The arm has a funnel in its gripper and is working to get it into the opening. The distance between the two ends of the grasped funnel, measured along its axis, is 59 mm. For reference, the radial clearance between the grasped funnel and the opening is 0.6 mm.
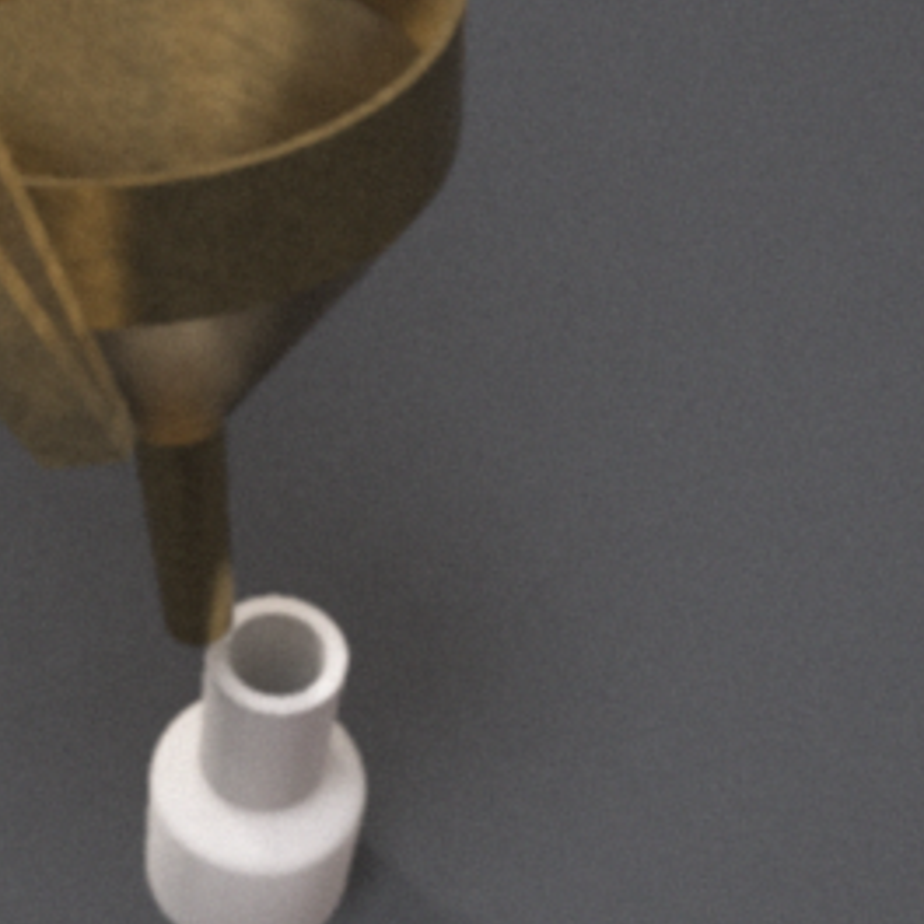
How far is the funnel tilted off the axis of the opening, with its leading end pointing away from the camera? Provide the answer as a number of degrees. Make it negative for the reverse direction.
-7
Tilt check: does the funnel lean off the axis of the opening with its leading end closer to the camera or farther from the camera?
Closer
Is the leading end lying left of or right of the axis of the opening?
Left
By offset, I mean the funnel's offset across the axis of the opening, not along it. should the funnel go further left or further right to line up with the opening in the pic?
further right
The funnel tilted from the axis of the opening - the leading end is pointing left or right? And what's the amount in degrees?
Right, 8 deg
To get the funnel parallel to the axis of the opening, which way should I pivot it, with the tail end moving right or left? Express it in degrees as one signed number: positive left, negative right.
-8
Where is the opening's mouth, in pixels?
(276, 654)
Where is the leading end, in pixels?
(199, 620)
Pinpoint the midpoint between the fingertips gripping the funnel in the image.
(148, 203)
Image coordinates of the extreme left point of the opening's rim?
(226, 648)
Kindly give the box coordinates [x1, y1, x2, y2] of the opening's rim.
[226, 612, 327, 697]
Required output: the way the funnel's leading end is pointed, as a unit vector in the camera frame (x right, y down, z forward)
[0.08, 0.66, 0.75]
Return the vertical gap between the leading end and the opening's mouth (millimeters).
3.5 mm
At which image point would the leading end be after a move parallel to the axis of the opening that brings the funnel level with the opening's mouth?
(197, 642)
